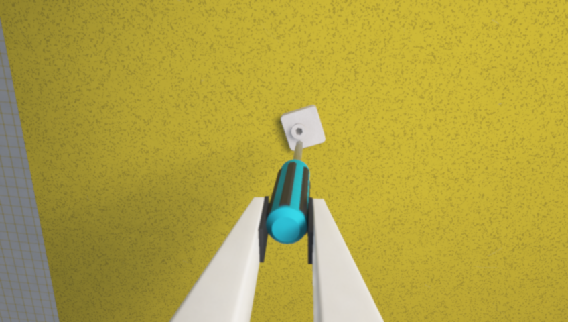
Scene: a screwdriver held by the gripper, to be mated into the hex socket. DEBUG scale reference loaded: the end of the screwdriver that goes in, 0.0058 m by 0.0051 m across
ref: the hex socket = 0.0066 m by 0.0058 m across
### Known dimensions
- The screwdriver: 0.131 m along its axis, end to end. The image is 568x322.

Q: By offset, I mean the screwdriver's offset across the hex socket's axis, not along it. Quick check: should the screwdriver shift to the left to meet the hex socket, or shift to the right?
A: It should shift to the left.
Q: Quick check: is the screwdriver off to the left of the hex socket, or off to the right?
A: It's off to the right.
